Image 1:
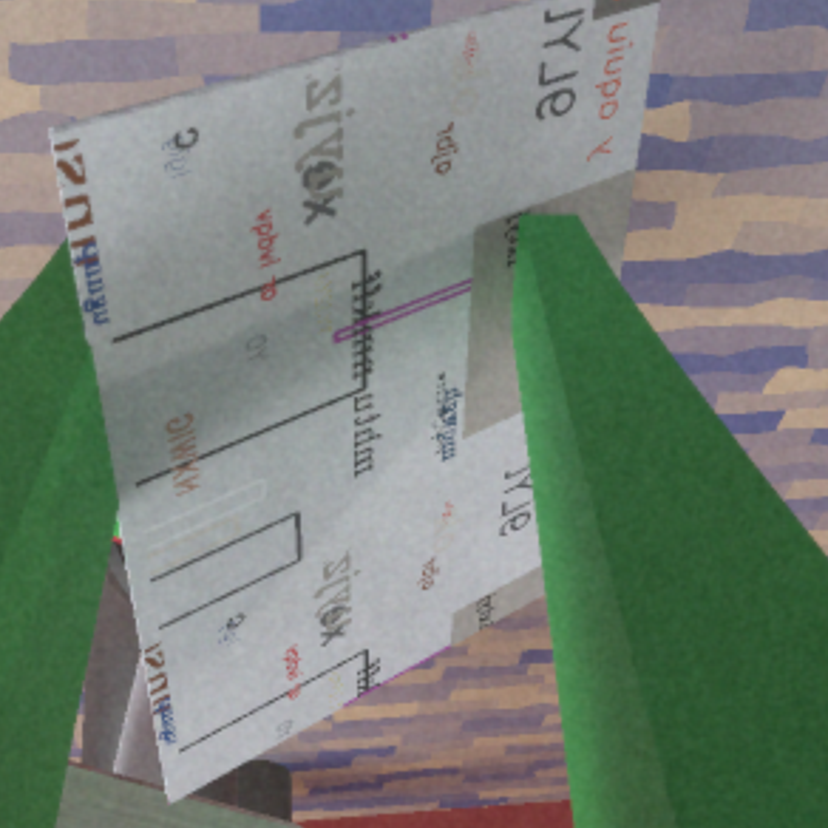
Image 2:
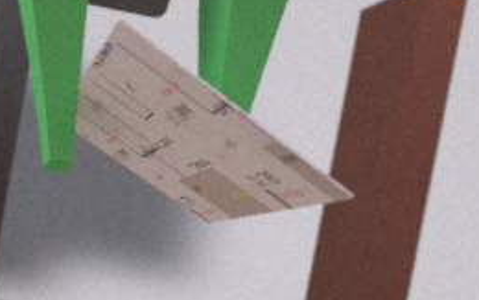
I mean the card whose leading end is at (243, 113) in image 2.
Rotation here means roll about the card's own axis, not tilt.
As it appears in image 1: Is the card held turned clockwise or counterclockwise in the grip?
Counterclockwise

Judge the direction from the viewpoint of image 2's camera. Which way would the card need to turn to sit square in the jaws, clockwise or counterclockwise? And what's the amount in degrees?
28.5° counterclockwise

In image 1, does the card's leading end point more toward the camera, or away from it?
Away

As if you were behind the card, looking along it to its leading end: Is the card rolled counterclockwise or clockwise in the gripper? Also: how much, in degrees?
28.5° counterclockwise
